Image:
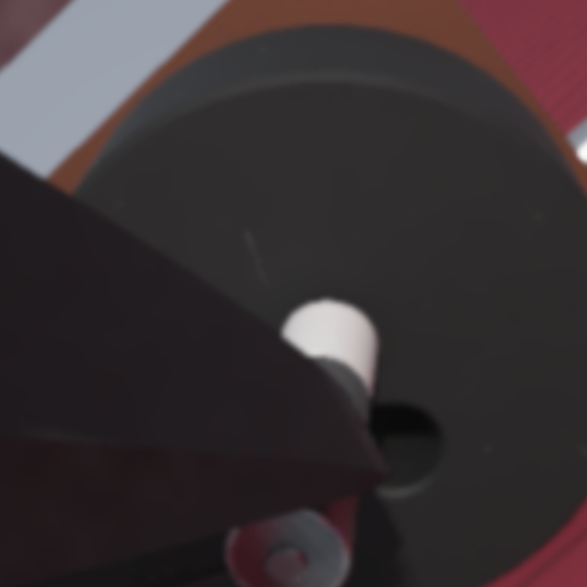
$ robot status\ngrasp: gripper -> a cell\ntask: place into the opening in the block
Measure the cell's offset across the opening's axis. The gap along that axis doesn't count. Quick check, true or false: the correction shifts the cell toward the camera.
False

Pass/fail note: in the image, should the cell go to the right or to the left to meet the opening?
To the right

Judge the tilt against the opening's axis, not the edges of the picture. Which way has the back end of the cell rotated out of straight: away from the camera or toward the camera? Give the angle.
Away from the camera, 4°

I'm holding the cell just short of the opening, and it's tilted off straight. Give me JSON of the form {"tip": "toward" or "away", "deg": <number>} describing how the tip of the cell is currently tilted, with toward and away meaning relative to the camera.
{"tip": "toward", "deg": 4}

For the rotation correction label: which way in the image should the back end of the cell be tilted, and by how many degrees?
Right, 5°
